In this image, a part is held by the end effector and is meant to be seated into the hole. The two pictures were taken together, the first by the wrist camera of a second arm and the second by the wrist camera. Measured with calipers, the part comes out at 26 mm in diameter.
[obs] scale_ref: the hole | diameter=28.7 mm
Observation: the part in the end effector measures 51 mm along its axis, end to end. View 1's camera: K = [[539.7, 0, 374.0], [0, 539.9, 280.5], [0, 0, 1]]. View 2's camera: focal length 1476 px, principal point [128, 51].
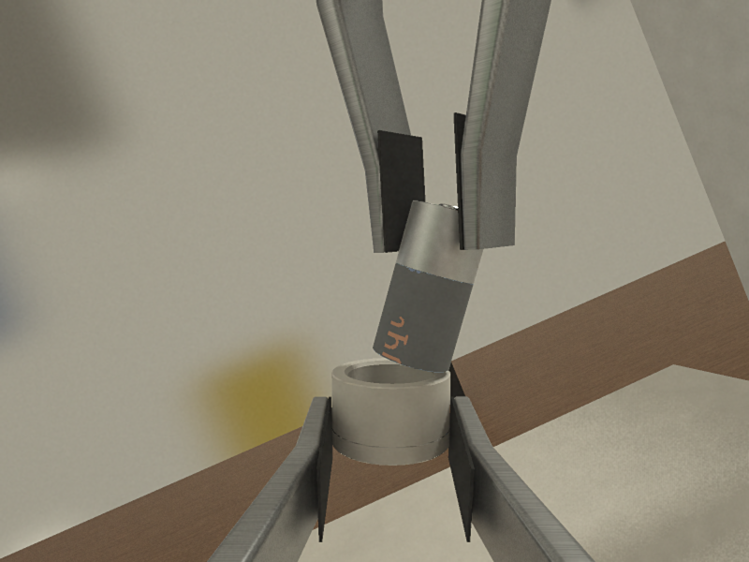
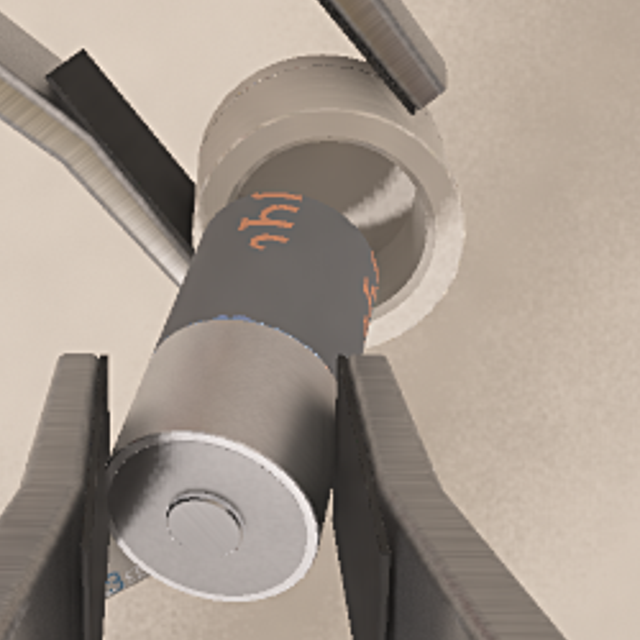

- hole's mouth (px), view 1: [390, 371]
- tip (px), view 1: [410, 358]
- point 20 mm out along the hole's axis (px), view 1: [390, 311]
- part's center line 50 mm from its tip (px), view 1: [451, 210]
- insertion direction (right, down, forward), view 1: [0.00, 1.00, 0.09]
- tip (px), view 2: [287, 267]
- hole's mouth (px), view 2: [327, 235]
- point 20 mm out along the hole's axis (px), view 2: [335, 301]
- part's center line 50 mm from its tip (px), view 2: [206, 520]
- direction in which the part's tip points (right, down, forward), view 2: [0.28, -0.46, 0.84]
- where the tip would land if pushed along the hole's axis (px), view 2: [286, 252]
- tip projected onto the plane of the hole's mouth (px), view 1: [410, 372]
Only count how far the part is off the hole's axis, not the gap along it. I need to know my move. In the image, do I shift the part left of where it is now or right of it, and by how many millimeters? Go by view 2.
Right of it, 6.2 mm
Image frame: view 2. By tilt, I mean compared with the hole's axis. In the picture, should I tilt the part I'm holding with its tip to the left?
Yes
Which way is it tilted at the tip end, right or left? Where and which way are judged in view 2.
right
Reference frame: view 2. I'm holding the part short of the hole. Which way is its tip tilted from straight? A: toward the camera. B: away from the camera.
A
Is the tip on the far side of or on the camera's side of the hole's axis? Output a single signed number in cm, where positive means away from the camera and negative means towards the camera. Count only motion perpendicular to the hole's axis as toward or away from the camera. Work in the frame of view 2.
0.24
